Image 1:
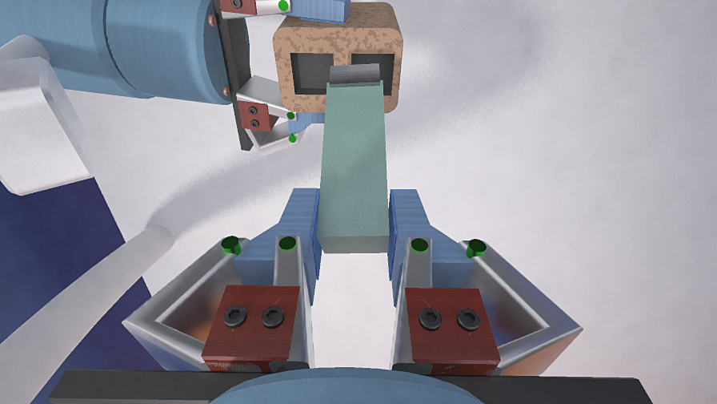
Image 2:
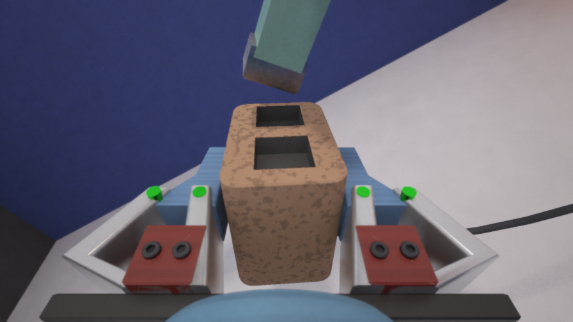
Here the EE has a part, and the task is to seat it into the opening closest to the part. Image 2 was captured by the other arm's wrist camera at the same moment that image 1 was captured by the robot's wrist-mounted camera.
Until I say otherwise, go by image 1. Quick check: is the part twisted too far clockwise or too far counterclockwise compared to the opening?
counterclockwise

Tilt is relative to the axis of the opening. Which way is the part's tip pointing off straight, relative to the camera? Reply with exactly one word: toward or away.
toward

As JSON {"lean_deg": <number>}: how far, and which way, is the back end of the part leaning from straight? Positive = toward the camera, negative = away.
{"lean_deg": -21}

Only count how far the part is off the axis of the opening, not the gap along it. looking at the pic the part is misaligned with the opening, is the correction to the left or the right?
to the right

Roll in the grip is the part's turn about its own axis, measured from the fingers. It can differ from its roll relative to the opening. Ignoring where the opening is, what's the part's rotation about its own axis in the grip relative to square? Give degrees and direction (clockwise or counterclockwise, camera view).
4° counterclockwise

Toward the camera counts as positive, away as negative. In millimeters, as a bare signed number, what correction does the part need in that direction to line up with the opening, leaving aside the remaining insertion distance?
-4

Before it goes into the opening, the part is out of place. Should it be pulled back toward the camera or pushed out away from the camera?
Pushed out

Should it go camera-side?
No.
